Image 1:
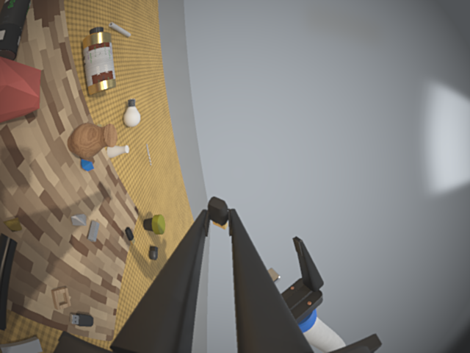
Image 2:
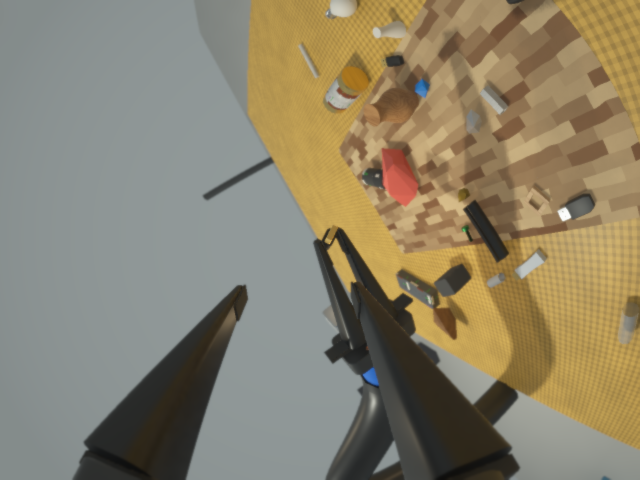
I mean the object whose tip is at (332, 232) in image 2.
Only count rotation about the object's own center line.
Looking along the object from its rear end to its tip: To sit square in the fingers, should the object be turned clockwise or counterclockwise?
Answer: Counterclockwise

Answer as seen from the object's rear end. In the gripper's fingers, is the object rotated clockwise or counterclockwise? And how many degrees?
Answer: Clockwise, 29°

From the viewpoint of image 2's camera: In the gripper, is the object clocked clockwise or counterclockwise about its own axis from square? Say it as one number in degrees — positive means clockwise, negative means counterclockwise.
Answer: -29

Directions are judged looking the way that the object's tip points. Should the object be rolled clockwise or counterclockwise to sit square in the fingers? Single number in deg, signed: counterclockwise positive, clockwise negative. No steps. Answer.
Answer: 29

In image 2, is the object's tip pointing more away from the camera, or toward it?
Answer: Toward
